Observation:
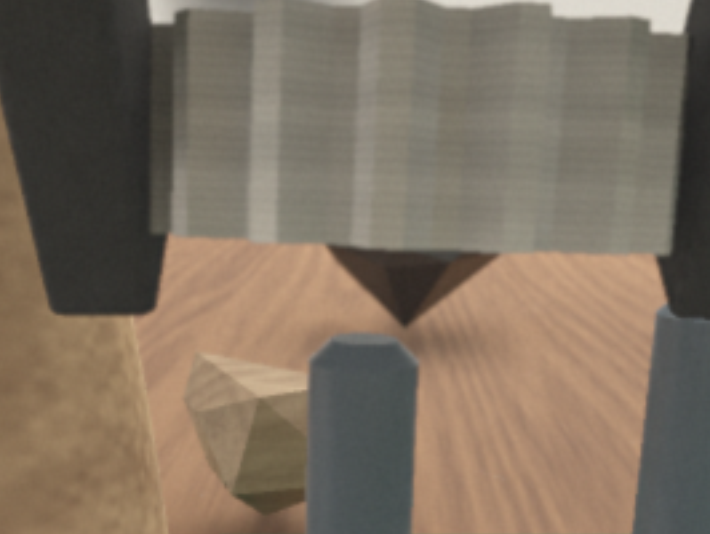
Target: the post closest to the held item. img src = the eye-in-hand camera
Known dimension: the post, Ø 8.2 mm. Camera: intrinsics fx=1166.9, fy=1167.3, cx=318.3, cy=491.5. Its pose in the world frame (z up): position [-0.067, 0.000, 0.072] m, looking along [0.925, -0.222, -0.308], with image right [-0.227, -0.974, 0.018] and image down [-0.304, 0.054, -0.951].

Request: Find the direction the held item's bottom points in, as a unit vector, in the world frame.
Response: [-0.07, 0.04, -1.00]
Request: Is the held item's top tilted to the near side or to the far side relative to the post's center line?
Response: far side
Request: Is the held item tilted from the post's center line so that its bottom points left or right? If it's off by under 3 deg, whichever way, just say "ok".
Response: ok
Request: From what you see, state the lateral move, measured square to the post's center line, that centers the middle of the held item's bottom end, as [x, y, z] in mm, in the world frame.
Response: [-0.6, 3.1, 0.0]
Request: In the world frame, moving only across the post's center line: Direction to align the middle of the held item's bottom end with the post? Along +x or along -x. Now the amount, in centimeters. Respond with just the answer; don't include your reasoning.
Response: 0.06 cm -x
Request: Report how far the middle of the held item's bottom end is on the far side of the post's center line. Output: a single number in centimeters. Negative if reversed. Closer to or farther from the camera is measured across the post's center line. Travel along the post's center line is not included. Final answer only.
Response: +0.15
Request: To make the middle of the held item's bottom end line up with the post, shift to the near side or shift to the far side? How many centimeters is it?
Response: 0.15 cm to the near side
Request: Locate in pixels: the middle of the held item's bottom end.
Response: [407, 241]
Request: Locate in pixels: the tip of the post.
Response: [364, 338]
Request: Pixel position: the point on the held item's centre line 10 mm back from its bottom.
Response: [414, 95]
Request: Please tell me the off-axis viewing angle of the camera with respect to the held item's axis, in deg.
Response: 89
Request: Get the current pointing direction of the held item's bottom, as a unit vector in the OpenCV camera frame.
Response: [-0.04, 0.97, 0.24]
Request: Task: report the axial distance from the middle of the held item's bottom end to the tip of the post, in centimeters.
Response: 0.69
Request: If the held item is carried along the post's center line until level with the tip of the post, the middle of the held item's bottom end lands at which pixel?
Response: [403, 336]
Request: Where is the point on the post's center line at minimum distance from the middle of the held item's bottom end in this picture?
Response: [367, 242]
